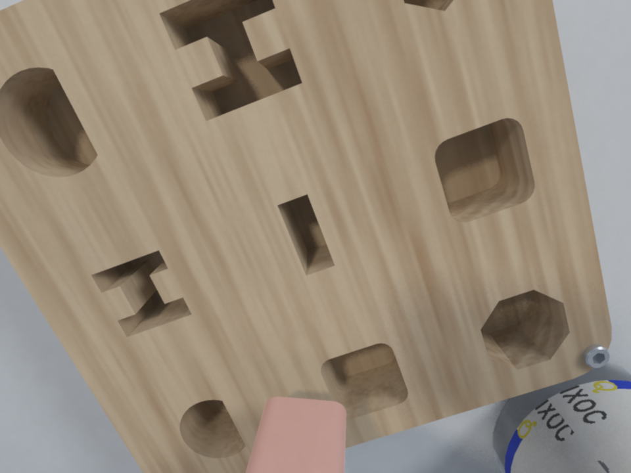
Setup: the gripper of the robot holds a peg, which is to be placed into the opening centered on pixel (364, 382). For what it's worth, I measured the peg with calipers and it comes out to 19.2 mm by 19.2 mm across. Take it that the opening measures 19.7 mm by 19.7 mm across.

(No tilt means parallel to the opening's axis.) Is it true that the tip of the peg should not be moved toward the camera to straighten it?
Yes

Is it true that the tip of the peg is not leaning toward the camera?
No

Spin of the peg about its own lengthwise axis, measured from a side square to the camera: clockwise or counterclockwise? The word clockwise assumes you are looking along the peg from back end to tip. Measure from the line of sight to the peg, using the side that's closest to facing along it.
counterclockwise

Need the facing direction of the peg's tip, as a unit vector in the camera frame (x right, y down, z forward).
[0.08, -0.33, 0.94]

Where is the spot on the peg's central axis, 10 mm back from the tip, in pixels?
[299, 464]

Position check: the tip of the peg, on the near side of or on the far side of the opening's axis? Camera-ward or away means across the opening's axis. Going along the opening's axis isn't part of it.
far side

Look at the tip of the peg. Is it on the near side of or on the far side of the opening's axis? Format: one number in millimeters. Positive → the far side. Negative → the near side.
3.7

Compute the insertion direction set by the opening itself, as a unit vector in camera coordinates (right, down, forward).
[-0.01, -0.30, 0.96]

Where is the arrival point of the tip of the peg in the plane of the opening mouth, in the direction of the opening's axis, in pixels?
[306, 398]

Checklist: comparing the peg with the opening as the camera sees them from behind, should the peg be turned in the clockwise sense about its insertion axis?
No

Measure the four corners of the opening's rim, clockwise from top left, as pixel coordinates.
[316, 363], [389, 339], [411, 400], [341, 422]

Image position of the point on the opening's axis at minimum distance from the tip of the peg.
[370, 412]

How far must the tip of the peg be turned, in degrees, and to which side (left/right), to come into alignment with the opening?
5.5 degrees, left

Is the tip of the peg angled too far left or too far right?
Too far right

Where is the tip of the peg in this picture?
[305, 429]

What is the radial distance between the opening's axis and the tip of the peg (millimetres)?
16.3
